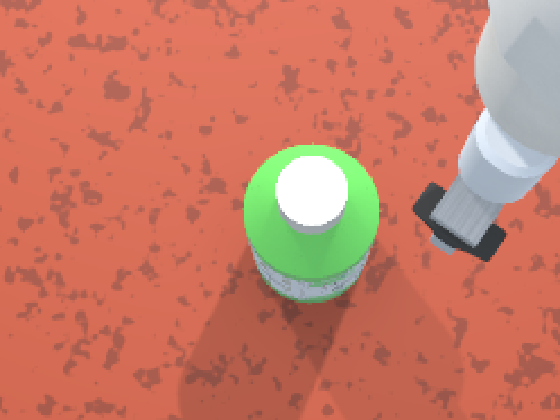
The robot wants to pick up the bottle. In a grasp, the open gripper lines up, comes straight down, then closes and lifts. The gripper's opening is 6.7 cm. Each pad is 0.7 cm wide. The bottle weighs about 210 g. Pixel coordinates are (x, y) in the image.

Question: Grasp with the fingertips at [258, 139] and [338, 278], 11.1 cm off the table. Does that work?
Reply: Yes
